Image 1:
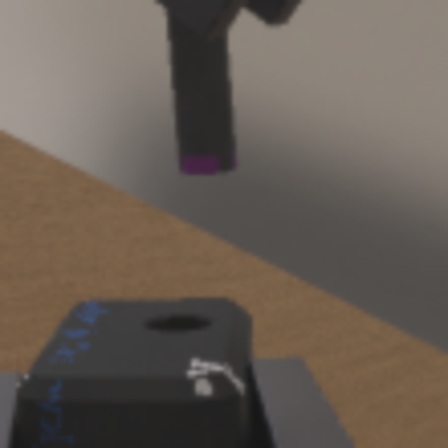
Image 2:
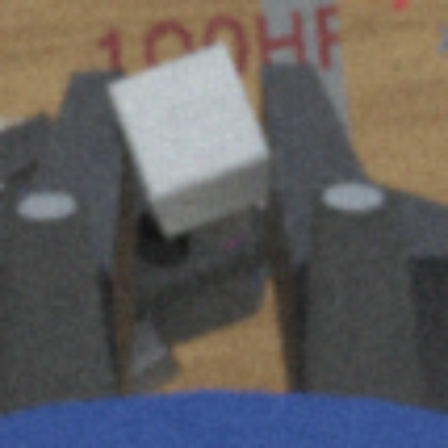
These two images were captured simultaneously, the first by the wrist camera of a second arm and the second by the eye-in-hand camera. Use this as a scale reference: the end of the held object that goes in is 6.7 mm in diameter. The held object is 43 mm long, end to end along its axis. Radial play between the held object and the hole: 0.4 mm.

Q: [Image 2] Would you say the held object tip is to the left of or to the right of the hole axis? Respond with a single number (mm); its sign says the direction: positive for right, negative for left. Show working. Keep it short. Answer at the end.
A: Tip at (221, 218), hole at (160, 238)
Gap along the axis ≈ 16.3 mm
Pushed straight in, it lands at (221, 246)
Its miss has a component of 60.3 px right
Scale that way ≈ 7.78 px/mm
Offset = 60.3 / 7.78 = 7.8 mm
=> 7.8
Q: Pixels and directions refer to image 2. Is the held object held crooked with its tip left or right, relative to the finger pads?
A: right
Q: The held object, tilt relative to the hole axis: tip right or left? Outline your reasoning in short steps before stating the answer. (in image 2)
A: Tip at (221, 218)
30 mm back along its center line: (199, 155)
If it were straight, that would be at (221, 153)
The difference has a component of 22.5 px left
At about 9.91 px/mm, that's 22.5 / 9.91 = 2.3 mm
Its back end leans asin(2.3 / 30) = 4° that way, so its tip points right
=> right
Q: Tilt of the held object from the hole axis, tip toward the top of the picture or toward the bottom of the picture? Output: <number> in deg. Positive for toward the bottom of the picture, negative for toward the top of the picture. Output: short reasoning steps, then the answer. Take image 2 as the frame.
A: Tip at (221, 218)
30 mm back along its center line: (199, 155)
If it were straight, that would be at (221, 153)
The difference has a component of 0.8 px toward the bottom of the picture
At about 9.81 px/mm, that's 0.8 / 9.81 = 0.1 mm
Its back end leans asin(0.1 / 30) = 0° that way
=> 0
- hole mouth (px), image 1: (178, 322)
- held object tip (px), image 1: (208, 168)
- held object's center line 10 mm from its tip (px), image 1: (201, 82)
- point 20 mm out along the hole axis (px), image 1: (169, 145)
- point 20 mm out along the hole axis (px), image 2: (154, 202)
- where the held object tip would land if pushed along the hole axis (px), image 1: (215, 307)
